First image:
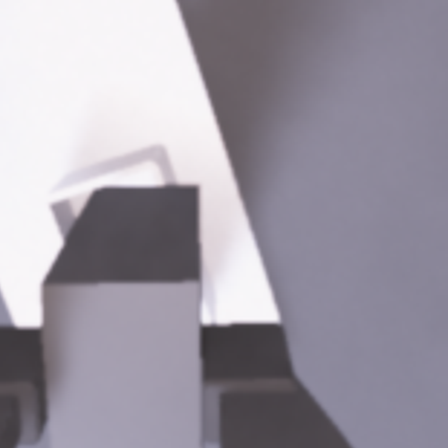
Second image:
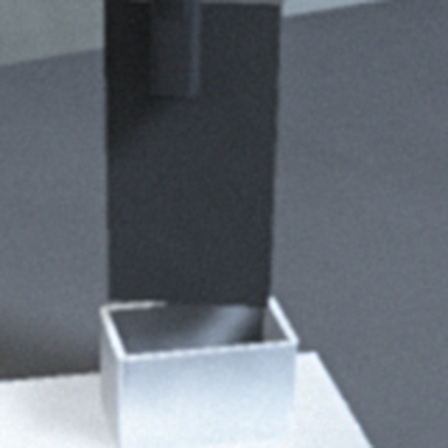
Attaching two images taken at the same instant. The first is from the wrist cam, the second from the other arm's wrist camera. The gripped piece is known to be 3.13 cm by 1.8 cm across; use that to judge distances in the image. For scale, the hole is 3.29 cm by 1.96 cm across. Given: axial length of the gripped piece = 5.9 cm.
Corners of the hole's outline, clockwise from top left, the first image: (47, 203), (150, 169), (208, 337), (109, 366)
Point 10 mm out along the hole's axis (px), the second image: (198, 279)
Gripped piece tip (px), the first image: (150, 273)
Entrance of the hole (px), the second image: (197, 325)
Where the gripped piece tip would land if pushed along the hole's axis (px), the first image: (153, 263)
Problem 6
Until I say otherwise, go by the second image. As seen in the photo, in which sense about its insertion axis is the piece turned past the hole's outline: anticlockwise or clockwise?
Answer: clockwise
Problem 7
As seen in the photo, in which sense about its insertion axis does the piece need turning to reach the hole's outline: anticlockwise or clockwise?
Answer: anticlockwise
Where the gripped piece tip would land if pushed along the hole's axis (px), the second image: (191, 314)
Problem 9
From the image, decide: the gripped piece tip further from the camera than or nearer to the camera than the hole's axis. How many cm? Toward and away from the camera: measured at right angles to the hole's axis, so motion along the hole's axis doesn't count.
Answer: 0.45 cm further
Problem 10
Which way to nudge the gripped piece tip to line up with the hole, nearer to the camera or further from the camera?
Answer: Nearer
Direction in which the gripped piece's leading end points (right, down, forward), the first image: [0.00, -0.37, 0.93]
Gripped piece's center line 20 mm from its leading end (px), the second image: (193, 189)
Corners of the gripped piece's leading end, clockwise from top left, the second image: (118, 263), (273, 269), (270, 308), (108, 301)
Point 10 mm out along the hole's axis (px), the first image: (122, 287)
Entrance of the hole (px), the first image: (128, 271)
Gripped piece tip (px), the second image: (192, 285)
